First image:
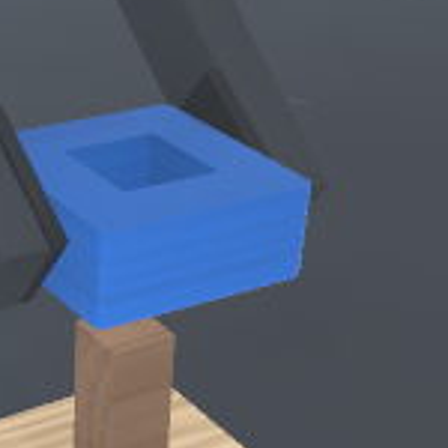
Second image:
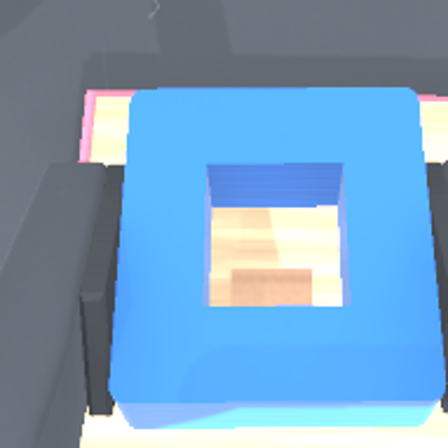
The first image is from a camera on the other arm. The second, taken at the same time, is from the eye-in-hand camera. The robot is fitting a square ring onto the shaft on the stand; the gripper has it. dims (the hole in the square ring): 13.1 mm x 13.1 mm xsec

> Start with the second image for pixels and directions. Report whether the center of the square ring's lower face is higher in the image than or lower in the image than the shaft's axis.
higher

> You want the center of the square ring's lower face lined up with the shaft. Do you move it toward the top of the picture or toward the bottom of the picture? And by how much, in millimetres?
down, 0.9 mm

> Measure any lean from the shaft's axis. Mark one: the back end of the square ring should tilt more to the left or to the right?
right

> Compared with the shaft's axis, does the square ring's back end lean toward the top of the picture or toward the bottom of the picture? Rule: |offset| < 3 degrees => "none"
none

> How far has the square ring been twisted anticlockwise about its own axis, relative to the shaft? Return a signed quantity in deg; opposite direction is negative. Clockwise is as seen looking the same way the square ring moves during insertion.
1
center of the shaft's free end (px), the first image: (124, 327)
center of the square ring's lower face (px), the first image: (132, 251)
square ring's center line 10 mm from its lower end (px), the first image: (138, 176)
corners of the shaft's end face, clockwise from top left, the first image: (75, 320), (134, 303), (174, 335), (114, 353)
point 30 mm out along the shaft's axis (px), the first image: (133, 103)
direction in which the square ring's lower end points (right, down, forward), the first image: [-0.02, 0.90, 0.44]
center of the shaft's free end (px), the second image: (271, 310)
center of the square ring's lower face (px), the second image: (275, 271)
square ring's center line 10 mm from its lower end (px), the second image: (275, 238)
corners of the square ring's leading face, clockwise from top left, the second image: (141, 137), (405, 135), (431, 427), (123, 430)
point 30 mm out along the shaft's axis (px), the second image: (284, 216)
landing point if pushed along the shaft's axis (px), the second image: (271, 302)
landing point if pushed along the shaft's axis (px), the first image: (129, 331)
